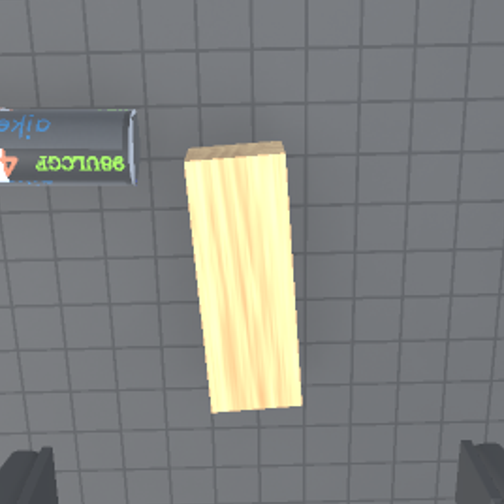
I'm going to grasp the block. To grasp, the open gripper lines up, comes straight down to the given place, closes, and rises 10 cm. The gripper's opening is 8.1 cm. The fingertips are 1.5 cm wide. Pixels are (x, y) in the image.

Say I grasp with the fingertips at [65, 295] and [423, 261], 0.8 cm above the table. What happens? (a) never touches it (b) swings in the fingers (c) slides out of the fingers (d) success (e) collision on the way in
d
